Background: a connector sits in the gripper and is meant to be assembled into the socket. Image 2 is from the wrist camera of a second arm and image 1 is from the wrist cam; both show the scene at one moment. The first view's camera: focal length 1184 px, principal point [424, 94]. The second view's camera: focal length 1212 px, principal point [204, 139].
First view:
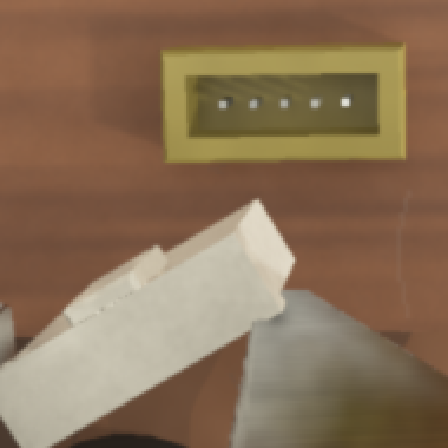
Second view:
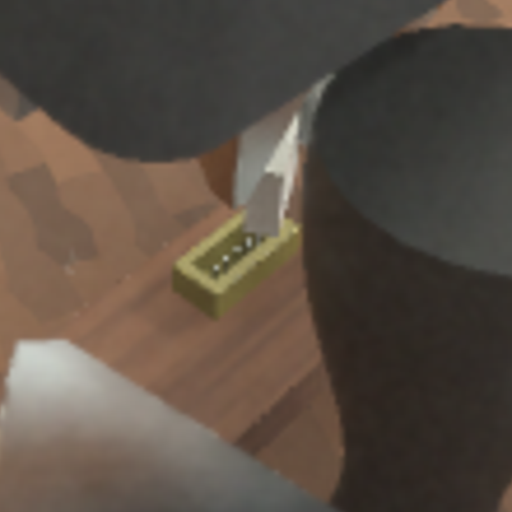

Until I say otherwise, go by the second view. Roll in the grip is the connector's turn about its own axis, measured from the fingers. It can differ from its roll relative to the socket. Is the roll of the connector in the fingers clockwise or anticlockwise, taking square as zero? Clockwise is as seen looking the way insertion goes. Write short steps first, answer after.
Across its leading end, its midline runs from [254, 193] to [288, 199]
Square in the fingers, that would run from [258, 188] to [284, 205]
So it's rolled about 29° anticlockwise
Final answer: Anticlockwise

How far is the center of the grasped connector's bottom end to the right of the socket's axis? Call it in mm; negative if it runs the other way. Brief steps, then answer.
Leading end at [271, 196], socket at [237, 244]
Gap along the axis ≈ 23.9 mm
Pushed straight in, it lands at [264, 294]
Its miss has a component of 29.9 px to the right
Scale that way ≈ 5.59 px/mm
Offset = 29.9 / 5.59 = 5.3 mm
Final answer: 5.3

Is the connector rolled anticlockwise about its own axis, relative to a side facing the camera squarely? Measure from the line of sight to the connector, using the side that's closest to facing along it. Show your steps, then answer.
Across its leading end, its midline runs from [254, 193] to [288, 199]
Square to the camera, that would run from [254, 195] to [288, 198]
So it's rolled about 8° clockwise
Final answer: No

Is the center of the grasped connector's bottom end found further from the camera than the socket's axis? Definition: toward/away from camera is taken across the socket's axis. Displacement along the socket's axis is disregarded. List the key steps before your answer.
Leading end at [271, 196], socket at [237, 244]
Gap along the axis ≈ 23.9 mm
Pushed straight in, it lands at [264, 294]
Its miss has a component of 47.5 px nearer to the camera
Scale that way ≈ 4.16 px/mm
Offset = 47.5 / 4.16 = 11.4 mm
Final answer: No

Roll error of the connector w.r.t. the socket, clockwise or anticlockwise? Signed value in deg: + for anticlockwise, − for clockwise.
30

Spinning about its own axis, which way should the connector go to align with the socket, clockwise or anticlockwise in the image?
It should go clockwise.
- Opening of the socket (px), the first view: [282, 105]
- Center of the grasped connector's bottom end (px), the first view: [177, 287]
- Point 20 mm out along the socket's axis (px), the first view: [252, 133]
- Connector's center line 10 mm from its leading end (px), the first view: [146, 325]
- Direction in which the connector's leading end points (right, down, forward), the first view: [0.00, -0.10, 0.99]
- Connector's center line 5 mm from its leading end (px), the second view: [272, 174]
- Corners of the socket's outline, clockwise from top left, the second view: [190, 263], [257, 210], [282, 226], [215, 281]
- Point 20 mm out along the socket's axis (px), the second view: [240, 164]
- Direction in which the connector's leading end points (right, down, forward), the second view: [-0.01, 0.74, 0.67]
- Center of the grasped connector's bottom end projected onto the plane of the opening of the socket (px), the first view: [228, 221]
